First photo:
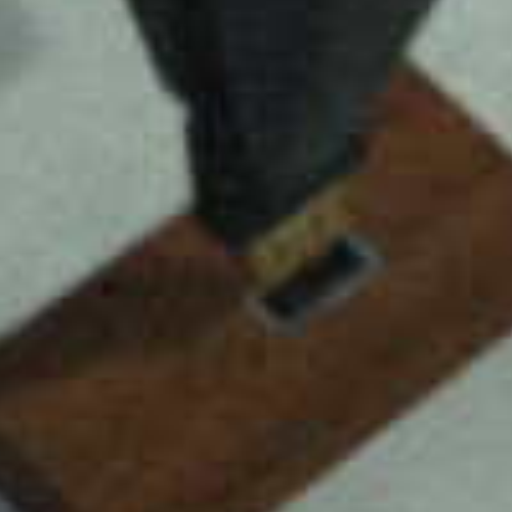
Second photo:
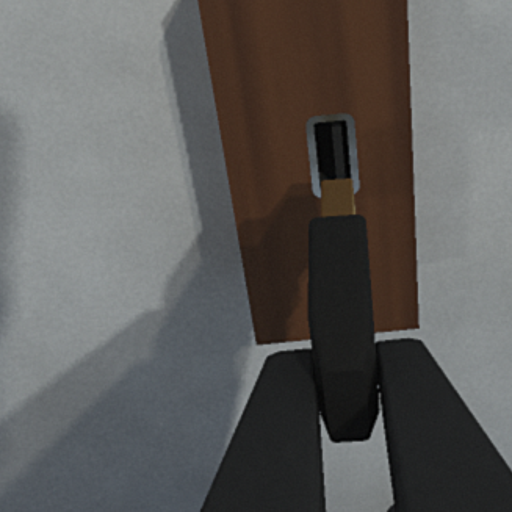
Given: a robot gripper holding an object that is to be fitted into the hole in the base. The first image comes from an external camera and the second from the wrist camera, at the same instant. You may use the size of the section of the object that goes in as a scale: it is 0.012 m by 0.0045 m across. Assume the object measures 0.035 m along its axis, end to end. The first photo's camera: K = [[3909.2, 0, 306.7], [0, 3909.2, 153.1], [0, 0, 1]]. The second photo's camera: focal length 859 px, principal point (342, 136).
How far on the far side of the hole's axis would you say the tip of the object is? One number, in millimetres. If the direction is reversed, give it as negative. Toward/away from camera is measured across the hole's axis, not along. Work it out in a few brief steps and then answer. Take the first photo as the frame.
The first photo: tip at (288, 253), hole at (312, 280)
The second photo: tip at (339, 211), hole at (333, 156)
Let g be the gap along the axis, d the offset away from the first photo's camera, and s the offset to the right in the first photo
s ≈ -2.7 mm
In the first photo it looks 2.8 mm out along the axis: 0.54 g + 0.84 d = 2.8
In the second photo it looks 8.0 mm out along the axis: 0.53 g - 0.58 d - 0.61 s = 8.0
Solving: g = 9.2 mm, d = -2.6 mm
Final answer: -2.6
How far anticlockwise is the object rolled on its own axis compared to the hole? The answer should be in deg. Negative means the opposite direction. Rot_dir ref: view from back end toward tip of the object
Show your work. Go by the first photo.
Across its tip, its midline runs from (245, 286) to (330, 221)
Matched to the hole, that would run from (245, 286) to (330, 221)
So it's rolled about 0°
Final answer: 0
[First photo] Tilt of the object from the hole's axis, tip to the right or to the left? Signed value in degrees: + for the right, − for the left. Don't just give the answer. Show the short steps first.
Tip at (288, 253)
10 mm back along its center line: (283, 199)
If it were straight, that would be at (289, 200)
The difference has a component of 6.1 px to the left
At about 9.66 px/mm, that's 6.1 / 9.66 = 0.6 mm
Its back end leans asin(0.6 / 10) = 3° that way, so its tip points to the right
Final answer: +3
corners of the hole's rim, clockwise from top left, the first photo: (253, 297), (340, 234), (370, 263), (284, 327)
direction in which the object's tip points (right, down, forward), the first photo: [0.05, 0.58, 0.82]
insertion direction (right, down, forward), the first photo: [-0.02, 0.57, 0.82]
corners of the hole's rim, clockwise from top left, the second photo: (313, 122), (346, 119), (352, 188), (320, 192)
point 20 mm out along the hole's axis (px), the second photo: (342, 237)
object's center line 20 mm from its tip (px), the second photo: (343, 311)
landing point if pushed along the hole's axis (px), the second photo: (335, 176)
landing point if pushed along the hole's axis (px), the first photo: (287, 300)
